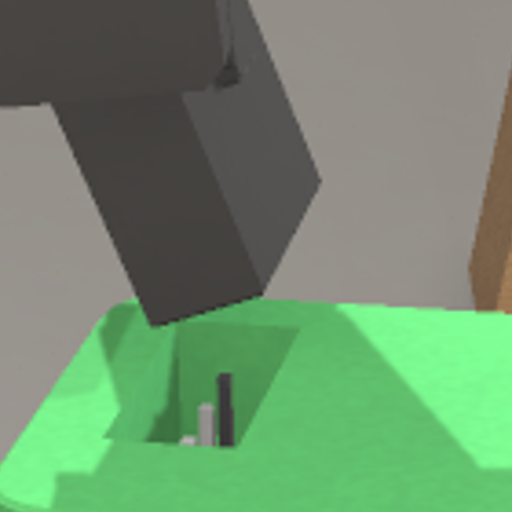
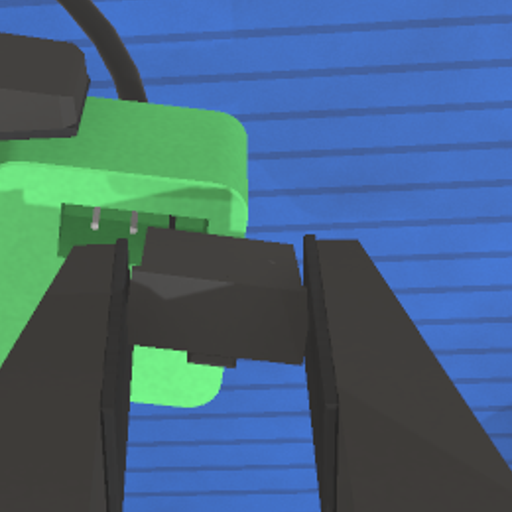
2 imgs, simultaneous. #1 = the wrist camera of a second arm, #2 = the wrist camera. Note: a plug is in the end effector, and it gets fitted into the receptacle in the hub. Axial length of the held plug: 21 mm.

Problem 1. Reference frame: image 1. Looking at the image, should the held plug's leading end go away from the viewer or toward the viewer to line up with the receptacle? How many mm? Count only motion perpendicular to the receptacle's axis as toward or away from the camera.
toward, 8.9 mm

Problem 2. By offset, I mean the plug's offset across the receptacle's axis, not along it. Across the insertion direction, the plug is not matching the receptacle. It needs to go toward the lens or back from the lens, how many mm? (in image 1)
Toward the lens, 8.9 mm.

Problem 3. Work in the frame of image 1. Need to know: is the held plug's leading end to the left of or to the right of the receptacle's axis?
right

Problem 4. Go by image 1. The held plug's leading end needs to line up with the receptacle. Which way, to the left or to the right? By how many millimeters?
left, 2.1 mm

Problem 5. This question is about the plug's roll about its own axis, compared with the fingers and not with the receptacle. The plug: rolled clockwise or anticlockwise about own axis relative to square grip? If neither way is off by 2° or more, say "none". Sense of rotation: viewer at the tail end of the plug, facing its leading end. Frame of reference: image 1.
clockwise

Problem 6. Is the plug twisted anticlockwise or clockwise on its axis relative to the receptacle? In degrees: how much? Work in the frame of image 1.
clockwise, 0.2°

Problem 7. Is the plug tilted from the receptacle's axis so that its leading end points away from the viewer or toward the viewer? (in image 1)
toward
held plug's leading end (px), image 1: [240, 256]
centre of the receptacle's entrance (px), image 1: [205, 381]
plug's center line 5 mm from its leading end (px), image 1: [205, 173]
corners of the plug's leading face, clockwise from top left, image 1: [217, 219], [323, 186], [266, 296], [151, 331]
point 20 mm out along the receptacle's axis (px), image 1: [191, 6]
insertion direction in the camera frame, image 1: [0.01, 0.87, 0.49]
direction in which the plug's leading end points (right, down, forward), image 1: [0.37, 0.83, 0.42]
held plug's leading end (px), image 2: [216, 264]
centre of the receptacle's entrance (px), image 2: [132, 238]
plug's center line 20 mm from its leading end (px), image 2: [217, 314]
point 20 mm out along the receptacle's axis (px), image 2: [121, 350]
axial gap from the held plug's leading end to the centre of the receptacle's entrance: 3.5 mm
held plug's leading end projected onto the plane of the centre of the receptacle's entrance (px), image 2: [216, 247]
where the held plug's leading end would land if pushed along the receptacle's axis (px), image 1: [242, 315]

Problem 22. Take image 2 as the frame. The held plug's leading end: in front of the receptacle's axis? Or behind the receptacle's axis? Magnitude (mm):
behind, 0.5 mm

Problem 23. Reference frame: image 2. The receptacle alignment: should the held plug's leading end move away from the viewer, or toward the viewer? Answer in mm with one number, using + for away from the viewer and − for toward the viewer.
-0.5
